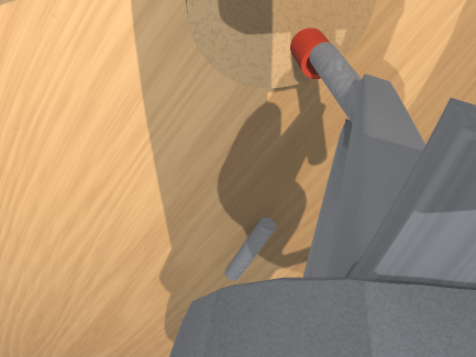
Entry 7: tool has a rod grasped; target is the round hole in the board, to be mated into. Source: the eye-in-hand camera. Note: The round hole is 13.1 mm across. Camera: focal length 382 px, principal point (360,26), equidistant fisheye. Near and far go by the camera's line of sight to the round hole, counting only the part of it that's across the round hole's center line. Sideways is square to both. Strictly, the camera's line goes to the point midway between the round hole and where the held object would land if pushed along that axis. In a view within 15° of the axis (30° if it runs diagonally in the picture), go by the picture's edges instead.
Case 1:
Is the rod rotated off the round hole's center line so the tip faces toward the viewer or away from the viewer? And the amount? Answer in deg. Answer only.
0°
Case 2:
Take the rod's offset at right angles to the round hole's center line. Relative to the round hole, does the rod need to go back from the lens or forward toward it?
Back from the lens, 2.4 mm.
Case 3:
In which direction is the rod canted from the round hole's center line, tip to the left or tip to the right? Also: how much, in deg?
0°
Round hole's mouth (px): (320,62)
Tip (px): (323,55)
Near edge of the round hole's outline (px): (313,52)
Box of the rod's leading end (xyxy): [309, 42, 336, 67]
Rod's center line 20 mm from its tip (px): (341,80)
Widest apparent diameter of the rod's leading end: 29 px
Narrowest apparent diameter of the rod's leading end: 23 px
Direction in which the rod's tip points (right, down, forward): [-0.44, -0.43, 0.79]
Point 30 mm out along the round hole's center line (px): (349,102)
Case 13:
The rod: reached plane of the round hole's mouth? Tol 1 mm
Yes
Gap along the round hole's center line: 0.1 mm
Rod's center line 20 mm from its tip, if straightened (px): (341,80)
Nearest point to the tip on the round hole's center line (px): (320,62)
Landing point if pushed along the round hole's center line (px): (323,54)
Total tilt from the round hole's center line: 0°
